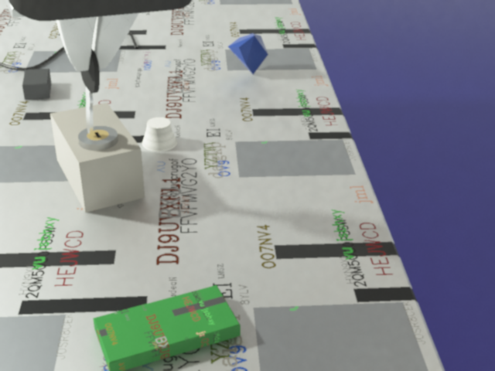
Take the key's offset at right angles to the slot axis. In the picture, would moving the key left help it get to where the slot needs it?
No

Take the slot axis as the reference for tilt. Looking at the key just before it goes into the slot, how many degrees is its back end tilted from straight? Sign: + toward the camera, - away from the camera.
+4°

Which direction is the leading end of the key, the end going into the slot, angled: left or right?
left
